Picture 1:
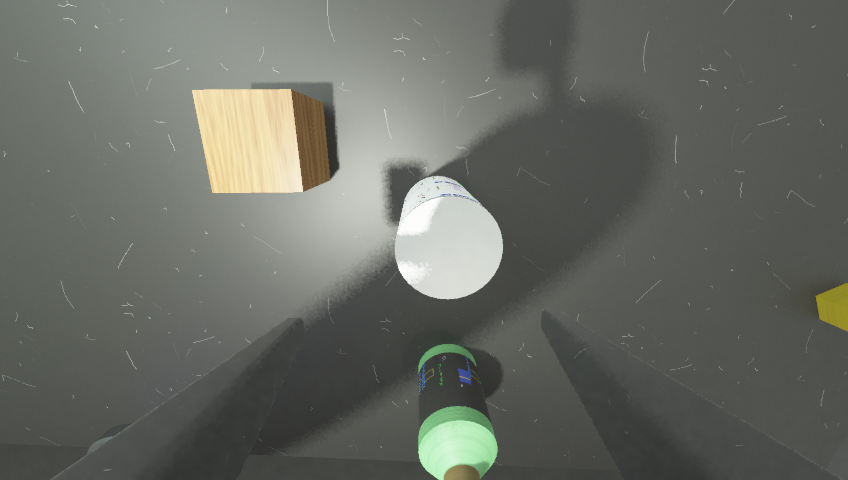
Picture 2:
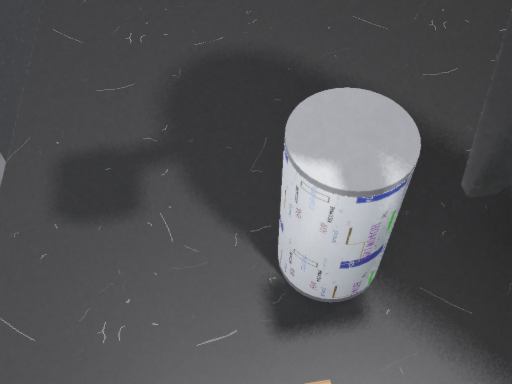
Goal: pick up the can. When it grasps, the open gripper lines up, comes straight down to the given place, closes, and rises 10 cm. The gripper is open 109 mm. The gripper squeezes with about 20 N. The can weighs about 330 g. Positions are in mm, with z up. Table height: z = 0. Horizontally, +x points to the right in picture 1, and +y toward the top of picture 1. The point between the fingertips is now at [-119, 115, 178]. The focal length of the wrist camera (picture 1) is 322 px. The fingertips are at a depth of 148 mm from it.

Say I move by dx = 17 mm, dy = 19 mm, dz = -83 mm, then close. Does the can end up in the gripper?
Yes.

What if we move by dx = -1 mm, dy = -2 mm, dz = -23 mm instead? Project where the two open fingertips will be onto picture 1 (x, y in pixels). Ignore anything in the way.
[317, 306] and [523, 299]

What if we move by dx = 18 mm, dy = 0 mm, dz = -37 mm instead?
[357, 290] and [548, 284]

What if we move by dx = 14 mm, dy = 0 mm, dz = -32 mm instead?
[349, 295] and [545, 288]

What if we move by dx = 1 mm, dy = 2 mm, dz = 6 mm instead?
[300, 331] and [549, 323]

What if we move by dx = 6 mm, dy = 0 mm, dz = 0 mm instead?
[316, 326] and [553, 318]

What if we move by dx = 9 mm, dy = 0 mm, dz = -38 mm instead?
[341, 290] and [532, 284]

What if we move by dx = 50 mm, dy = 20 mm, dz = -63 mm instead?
[414, 243] and [586, 237]

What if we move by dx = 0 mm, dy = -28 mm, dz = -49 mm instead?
[335, 323] and [507, 317]
